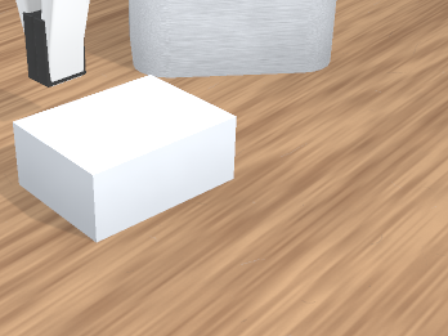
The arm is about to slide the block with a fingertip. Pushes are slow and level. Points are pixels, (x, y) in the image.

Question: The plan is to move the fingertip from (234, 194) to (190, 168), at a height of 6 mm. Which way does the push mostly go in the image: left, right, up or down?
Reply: left

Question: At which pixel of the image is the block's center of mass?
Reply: (125, 151)

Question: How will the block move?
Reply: It slides, and turns counterclockwise by about 20° (seen from above).
